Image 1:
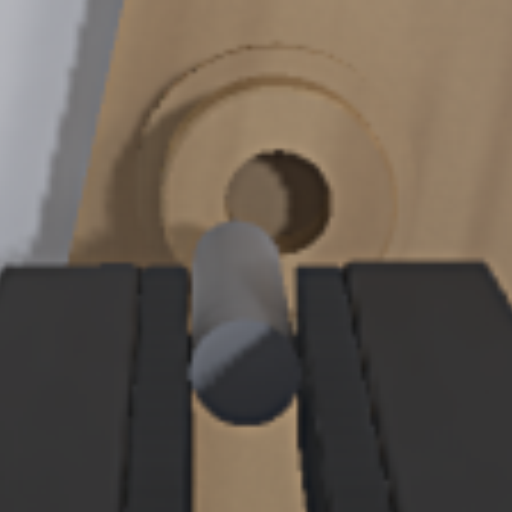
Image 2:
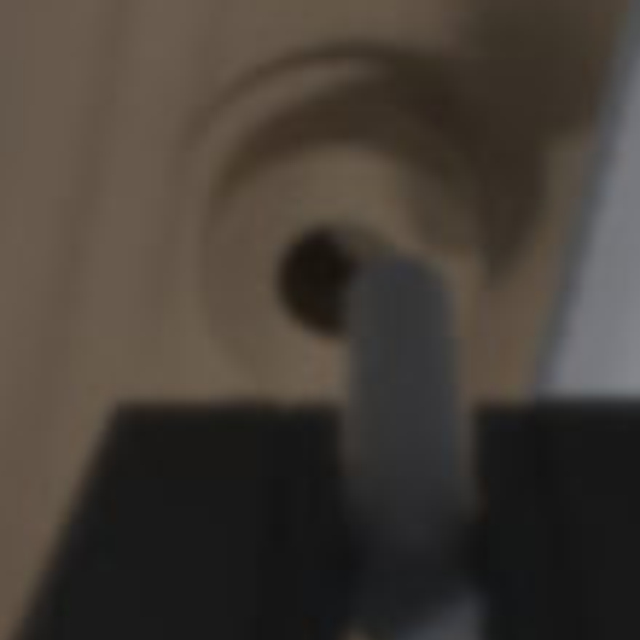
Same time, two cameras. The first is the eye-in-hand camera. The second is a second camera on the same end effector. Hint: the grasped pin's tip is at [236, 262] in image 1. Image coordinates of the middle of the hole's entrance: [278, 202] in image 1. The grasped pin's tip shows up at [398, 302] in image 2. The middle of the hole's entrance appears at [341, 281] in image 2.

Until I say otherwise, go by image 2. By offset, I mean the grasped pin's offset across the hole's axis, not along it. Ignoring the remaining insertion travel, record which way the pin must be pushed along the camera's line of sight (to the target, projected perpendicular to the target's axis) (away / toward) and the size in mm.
Away, 2 mm
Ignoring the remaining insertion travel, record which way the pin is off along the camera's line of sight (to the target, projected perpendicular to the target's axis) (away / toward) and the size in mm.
Toward, 2 mm
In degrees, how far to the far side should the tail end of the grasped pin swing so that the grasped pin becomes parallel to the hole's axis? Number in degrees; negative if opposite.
0.0
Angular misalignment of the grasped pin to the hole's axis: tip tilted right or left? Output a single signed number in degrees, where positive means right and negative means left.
0.0
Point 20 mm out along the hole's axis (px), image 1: [290, 255]
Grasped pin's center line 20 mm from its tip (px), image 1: [241, 329]
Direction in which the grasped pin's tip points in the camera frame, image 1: [0.13, -0.05, 0.99]
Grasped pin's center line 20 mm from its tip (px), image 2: [407, 486]
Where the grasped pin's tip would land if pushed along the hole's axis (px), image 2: [395, 238]
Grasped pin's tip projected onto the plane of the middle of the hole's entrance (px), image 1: [234, 239]
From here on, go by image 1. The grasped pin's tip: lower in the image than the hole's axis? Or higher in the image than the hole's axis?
Lower
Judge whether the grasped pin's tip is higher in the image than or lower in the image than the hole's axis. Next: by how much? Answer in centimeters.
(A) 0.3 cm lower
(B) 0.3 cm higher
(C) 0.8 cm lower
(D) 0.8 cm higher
A
